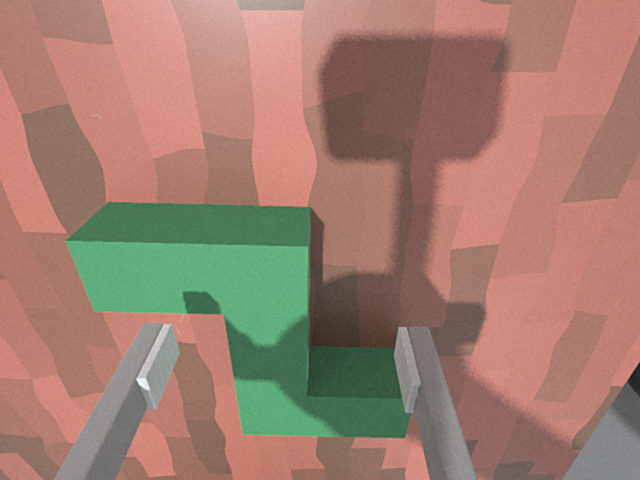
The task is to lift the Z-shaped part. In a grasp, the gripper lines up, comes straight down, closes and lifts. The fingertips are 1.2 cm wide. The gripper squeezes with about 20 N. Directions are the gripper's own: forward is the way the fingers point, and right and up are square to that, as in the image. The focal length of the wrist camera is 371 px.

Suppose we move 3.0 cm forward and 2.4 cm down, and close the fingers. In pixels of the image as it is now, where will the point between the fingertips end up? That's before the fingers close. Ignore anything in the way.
(296, 324)

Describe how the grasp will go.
It's held firmly, and lifts cleanly.
